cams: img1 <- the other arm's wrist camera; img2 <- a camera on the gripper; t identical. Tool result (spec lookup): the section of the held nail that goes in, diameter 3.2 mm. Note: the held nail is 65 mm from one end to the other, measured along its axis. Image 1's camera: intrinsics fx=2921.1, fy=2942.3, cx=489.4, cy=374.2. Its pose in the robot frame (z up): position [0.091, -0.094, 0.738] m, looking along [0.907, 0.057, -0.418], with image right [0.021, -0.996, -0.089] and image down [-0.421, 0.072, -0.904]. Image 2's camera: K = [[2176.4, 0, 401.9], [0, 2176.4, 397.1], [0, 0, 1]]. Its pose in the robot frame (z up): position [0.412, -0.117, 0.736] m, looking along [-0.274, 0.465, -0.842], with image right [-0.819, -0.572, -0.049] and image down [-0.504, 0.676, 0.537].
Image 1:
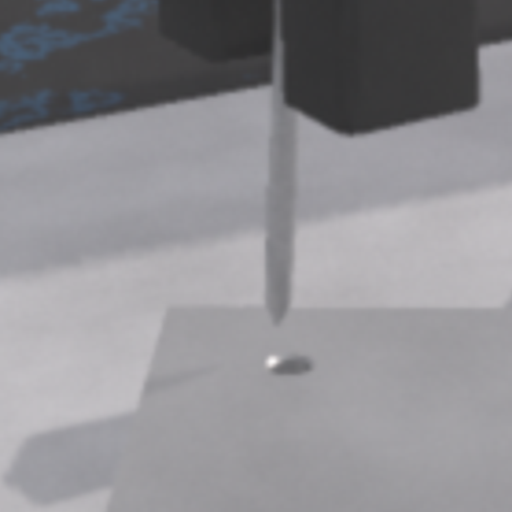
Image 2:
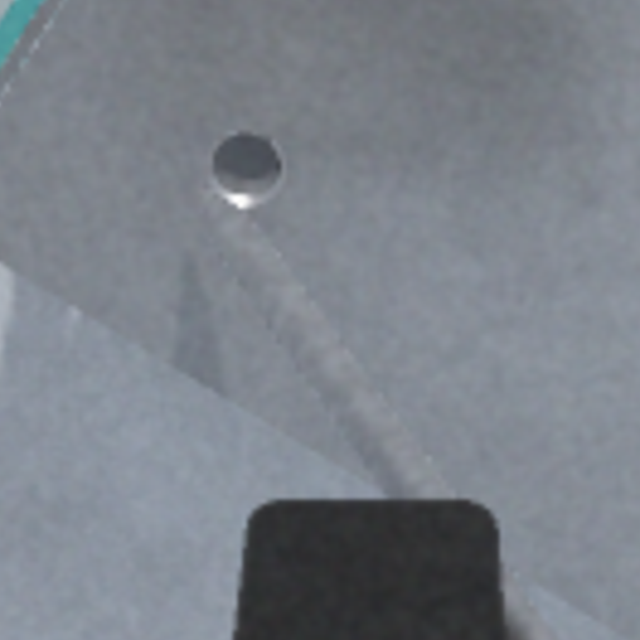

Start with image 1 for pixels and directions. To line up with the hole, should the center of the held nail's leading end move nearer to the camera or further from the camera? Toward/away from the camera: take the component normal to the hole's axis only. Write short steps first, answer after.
Image 1: tip at (277, 325), hole at (289, 365)
Image 2: tip at (201, 189), hole at (246, 168)
Let g be the gap along the axis, d the offset away from image 1's camera, and s the offset to the right in image 1
s ≈ -1.3 mm
In image 1 it looks 4.4 mm out along the axis: 0.91 g + 0.42 d = 4.4
In image 2 it looks -2.7 mm across the axis (right is positive): -0.95 d + 0.32 s = -2.7
Solving: g = 3.7 mm, d = 2.4 mm
Answer: nearer

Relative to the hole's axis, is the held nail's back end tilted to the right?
yes

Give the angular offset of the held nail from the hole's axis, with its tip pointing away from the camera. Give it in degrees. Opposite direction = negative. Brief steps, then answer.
If it were straight, the held nail would be seen about 66° from end-on
It's seen about 38° from end-on
Its back end leans 66 - 38 = 28° nearer to the camera, so its tip points further from the camera
Answer: 28
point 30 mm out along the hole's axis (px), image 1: (280, 110)
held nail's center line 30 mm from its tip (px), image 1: (284, 146)
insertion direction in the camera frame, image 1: [0.00, 0.91, 0.42]
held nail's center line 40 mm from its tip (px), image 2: (476, 575)
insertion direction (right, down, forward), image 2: [0.00, -0.48, 0.88]
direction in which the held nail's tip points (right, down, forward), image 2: [-0.43, -0.58, 0.69]
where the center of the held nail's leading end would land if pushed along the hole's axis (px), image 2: (206, 167)
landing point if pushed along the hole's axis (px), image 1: (278, 356)
